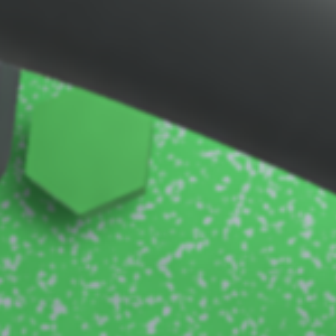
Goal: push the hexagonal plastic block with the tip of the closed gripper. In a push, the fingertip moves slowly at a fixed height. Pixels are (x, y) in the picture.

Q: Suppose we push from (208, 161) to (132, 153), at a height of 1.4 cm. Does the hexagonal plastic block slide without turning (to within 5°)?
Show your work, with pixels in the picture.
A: In the picture, it goes mostly left.
The center of mass is at (90, 150).
The push's line passes through the center of mass.
Pushing left, through the center of mass, slides it with almost no turn.
Answer: Yes.
